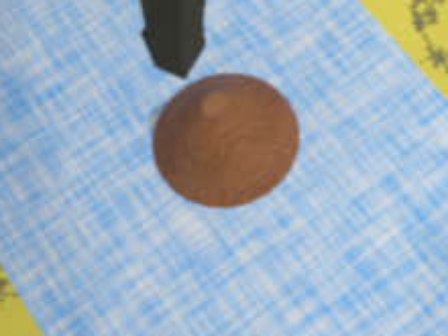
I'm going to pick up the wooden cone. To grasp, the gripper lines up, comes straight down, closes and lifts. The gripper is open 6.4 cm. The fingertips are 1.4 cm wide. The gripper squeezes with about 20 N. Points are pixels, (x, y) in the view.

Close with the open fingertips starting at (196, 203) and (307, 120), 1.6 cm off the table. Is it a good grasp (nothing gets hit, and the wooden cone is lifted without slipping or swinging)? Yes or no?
No
